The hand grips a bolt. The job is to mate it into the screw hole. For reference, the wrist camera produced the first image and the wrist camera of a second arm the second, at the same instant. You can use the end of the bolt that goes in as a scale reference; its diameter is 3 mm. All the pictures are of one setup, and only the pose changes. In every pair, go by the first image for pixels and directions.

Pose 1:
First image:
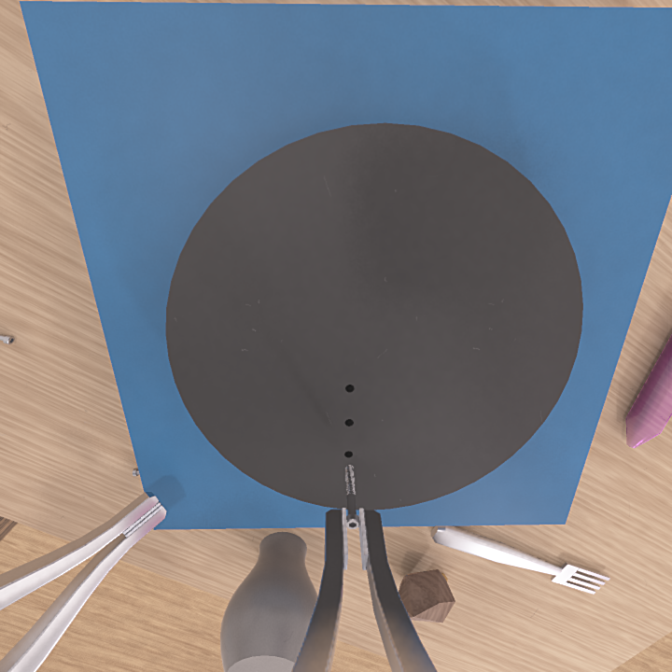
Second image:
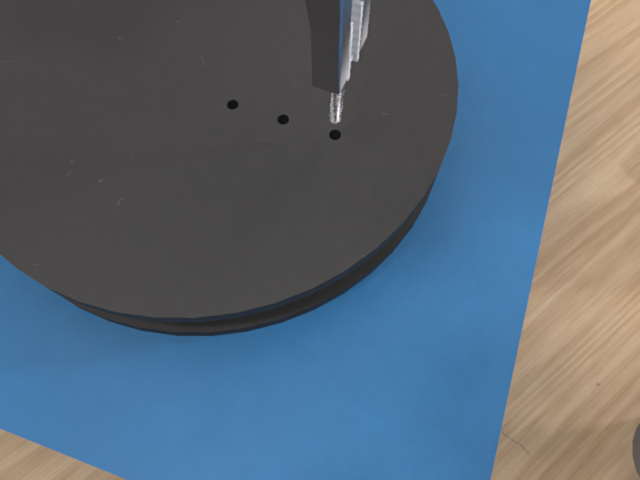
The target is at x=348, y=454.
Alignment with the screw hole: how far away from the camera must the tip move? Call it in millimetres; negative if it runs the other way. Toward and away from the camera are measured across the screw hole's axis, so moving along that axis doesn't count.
+0.1

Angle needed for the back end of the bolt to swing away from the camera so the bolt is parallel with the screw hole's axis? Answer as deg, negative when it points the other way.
-3

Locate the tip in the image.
x=349, y=467

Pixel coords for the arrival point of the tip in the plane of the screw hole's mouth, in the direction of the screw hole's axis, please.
x=348, y=454

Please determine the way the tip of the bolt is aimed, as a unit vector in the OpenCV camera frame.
[-0.01, -0.42, 0.91]

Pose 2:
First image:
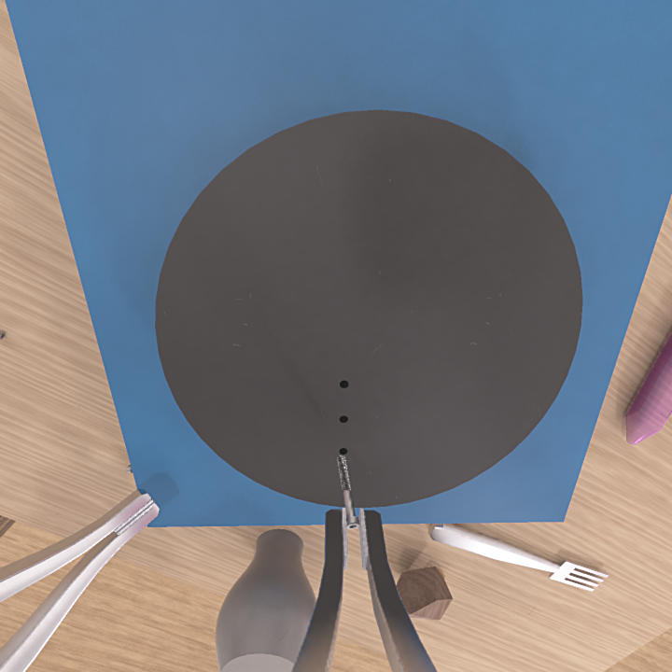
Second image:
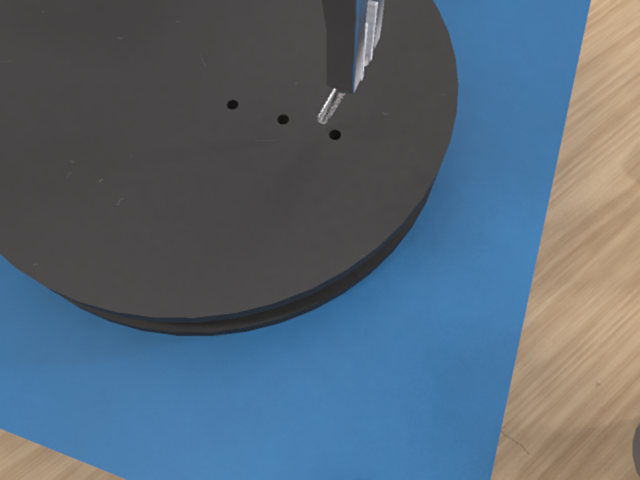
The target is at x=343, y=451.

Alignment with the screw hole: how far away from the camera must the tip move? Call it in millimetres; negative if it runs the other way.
+3.3

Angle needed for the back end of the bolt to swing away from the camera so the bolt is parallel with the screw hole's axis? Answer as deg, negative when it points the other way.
-19

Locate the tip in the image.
x=341, y=457

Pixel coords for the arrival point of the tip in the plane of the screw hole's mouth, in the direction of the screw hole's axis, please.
x=340, y=444

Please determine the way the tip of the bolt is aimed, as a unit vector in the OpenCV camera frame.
[-0.15, -0.65, 0.74]

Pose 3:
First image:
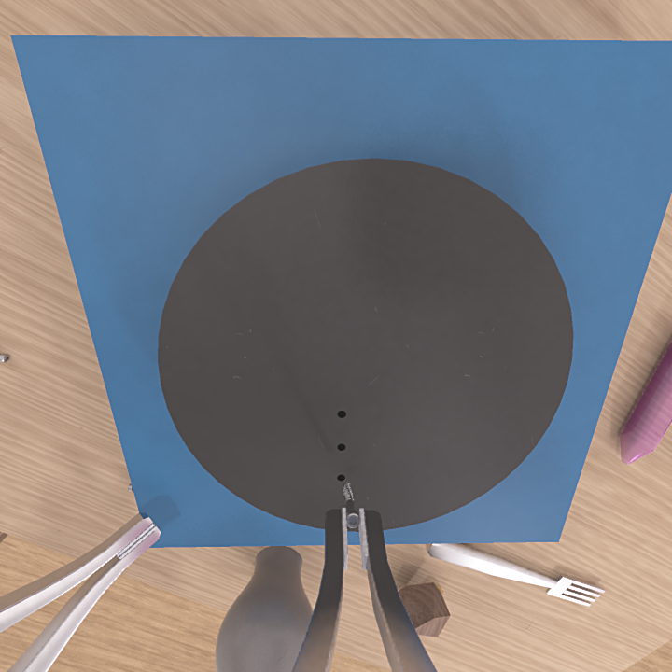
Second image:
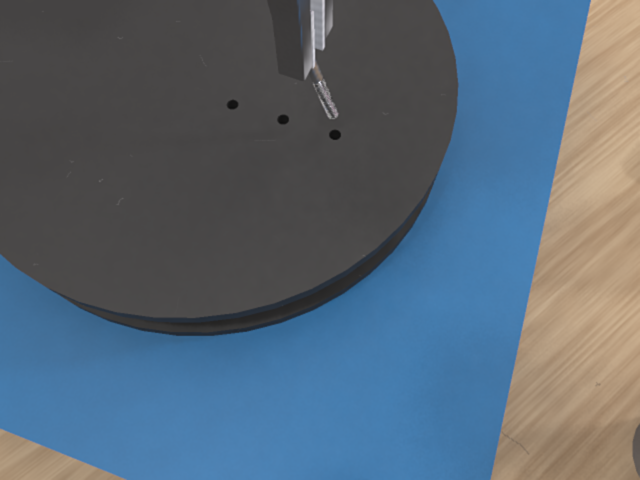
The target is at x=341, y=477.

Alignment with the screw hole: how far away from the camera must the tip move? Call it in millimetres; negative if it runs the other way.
+1.2

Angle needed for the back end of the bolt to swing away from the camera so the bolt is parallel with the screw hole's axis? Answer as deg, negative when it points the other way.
+19

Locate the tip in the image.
x=346, y=486

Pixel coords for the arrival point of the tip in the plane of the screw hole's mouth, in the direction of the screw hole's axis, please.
x=346, y=475

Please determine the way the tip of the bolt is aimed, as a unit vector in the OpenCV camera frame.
[-0.05, -0.04, 1.00]

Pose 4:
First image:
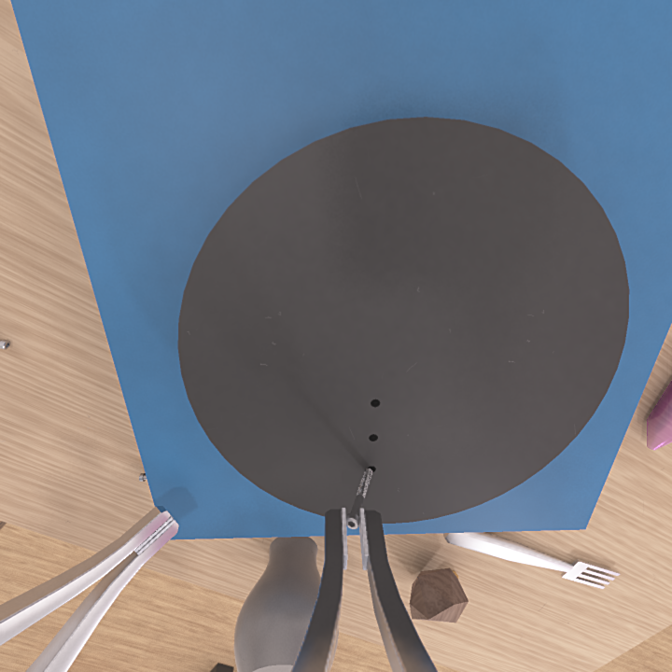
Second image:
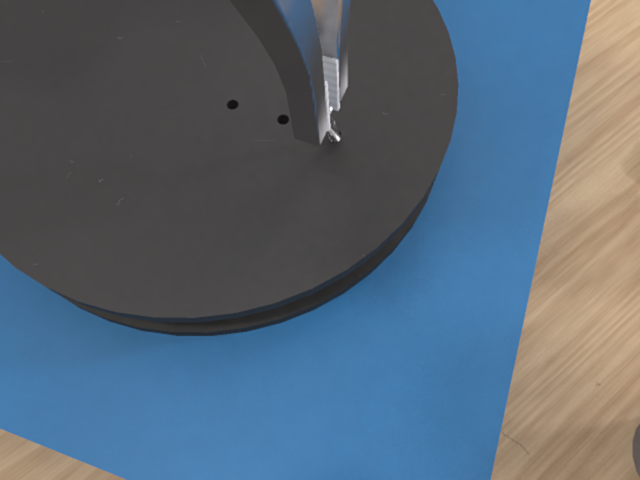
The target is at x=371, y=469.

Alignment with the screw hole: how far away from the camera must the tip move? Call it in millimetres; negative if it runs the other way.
-0.2

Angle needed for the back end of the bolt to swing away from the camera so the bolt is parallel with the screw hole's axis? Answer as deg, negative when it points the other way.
+5

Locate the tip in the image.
x=368, y=471

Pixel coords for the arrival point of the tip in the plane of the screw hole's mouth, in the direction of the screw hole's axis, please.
x=368, y=470

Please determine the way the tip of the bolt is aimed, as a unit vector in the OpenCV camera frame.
[0.30, -0.36, 0.88]

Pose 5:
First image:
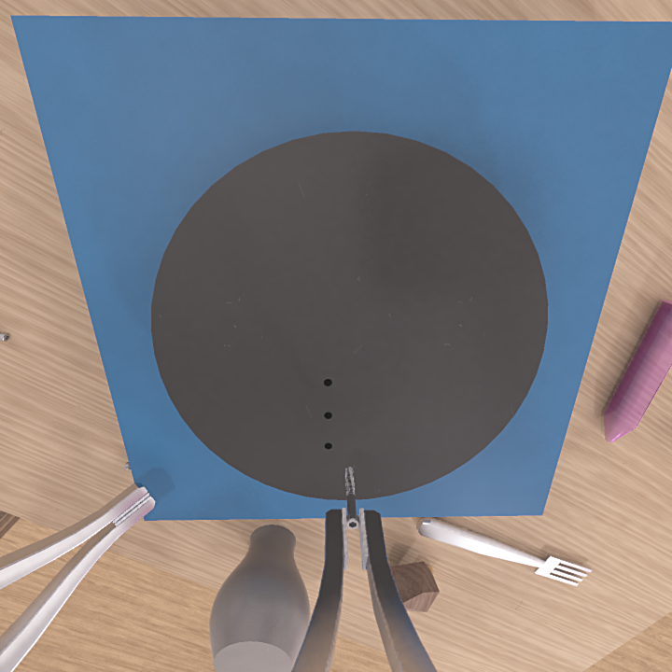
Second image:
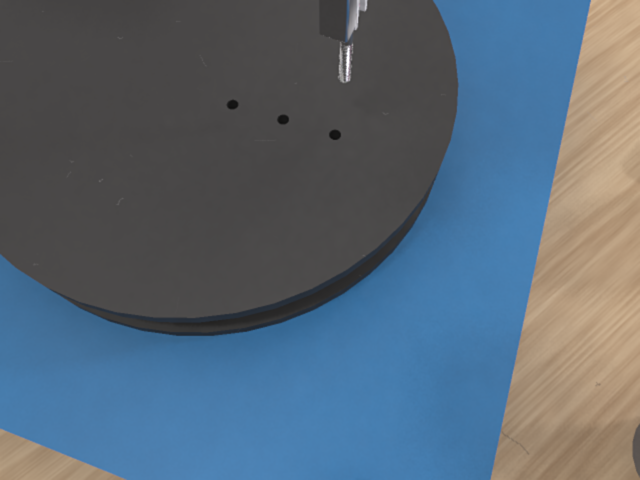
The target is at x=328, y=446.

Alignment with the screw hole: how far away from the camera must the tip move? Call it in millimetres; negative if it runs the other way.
+0.2

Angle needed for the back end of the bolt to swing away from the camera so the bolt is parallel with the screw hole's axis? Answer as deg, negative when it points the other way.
0

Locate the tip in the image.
x=348, y=469

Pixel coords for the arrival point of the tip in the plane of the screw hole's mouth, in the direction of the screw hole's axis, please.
x=347, y=445

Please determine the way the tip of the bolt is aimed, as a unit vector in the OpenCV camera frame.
[-0.02, -0.38, 0.92]

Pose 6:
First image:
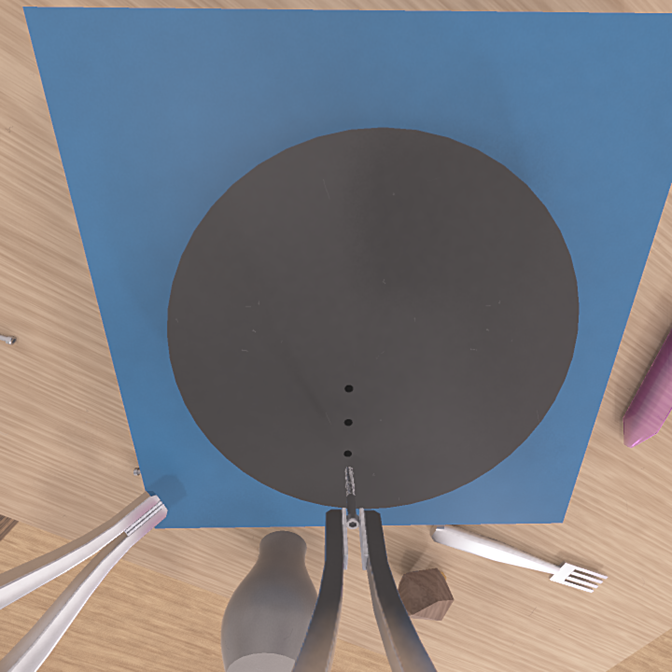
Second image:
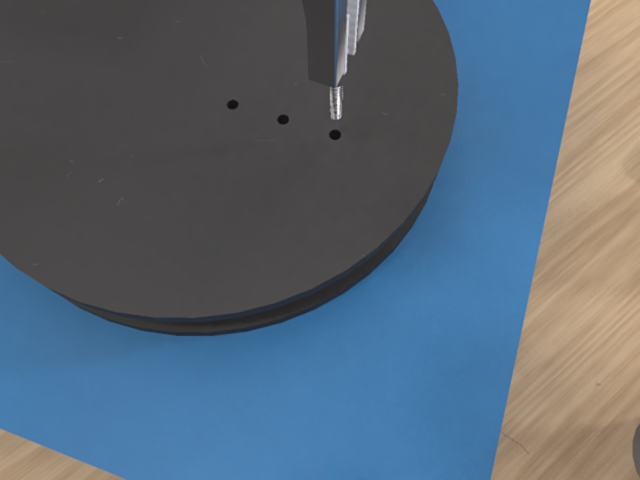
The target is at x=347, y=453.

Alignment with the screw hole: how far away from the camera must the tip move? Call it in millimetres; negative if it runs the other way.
0.0

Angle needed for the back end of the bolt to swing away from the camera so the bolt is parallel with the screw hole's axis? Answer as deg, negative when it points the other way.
0

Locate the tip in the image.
x=348, y=469

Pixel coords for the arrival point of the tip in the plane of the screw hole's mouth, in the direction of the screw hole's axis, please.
x=347, y=453

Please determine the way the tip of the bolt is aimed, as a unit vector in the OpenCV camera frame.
[-0.02, -0.37, 0.93]
